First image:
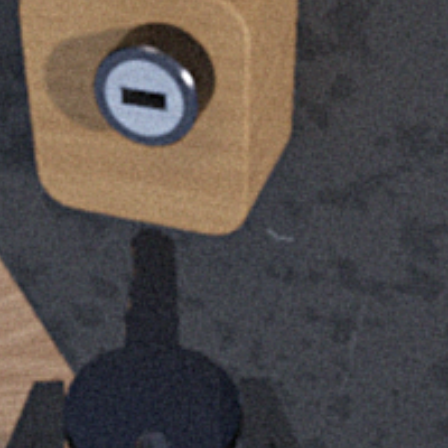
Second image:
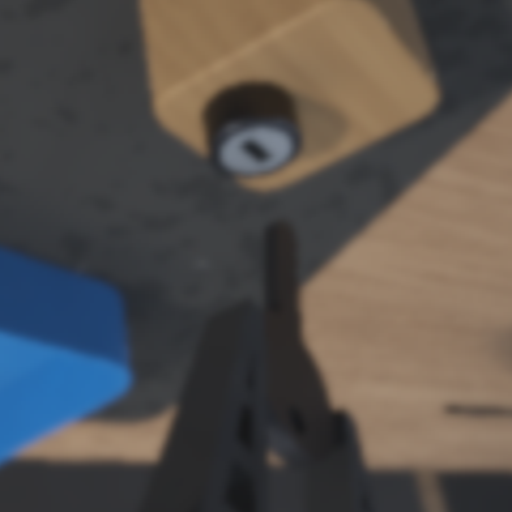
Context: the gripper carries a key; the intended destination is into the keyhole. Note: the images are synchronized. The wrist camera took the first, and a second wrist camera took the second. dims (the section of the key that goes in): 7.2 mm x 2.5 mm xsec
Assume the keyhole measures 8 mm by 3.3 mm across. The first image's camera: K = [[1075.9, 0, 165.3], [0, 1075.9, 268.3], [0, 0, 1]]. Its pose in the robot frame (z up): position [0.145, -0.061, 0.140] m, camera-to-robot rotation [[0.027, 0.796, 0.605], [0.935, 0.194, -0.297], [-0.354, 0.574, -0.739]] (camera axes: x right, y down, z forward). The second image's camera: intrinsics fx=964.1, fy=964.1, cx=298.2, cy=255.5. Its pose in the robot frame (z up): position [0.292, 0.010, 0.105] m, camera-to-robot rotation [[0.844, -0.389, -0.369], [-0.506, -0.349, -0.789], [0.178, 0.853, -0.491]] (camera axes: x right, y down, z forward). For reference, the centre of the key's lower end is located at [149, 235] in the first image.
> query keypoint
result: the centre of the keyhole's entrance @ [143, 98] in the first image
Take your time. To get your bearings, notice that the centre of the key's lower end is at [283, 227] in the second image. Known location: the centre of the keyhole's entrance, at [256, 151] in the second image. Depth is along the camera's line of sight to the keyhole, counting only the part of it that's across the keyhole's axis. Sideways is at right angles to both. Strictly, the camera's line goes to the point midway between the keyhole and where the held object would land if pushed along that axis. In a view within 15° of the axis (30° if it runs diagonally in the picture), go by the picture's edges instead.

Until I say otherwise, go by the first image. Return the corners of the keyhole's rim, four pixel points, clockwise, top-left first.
[120, 86], [167, 93], [167, 111], [121, 104]
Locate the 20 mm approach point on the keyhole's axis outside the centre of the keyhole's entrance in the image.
[93, 161]
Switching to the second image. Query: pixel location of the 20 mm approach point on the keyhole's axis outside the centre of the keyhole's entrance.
[274, 242]
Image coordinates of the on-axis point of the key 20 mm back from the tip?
[284, 312]
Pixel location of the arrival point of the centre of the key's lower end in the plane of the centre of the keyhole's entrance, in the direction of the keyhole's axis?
[258, 106]
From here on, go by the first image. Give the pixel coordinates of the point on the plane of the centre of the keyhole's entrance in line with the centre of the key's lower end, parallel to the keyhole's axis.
[206, 149]
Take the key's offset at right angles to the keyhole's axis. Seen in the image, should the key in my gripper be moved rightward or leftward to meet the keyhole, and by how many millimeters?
Leftward, 13 mm
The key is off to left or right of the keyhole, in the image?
Right
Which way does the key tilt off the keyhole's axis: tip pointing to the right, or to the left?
left
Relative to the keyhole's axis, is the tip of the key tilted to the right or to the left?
left
